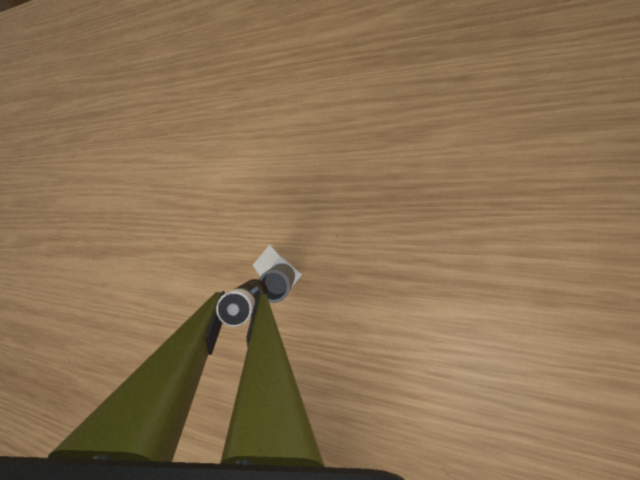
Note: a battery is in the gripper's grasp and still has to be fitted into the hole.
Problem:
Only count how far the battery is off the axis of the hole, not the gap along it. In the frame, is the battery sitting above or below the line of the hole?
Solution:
Below

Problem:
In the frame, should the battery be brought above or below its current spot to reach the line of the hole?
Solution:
Above

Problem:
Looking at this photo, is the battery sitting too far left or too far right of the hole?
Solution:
It's sitting too far left.
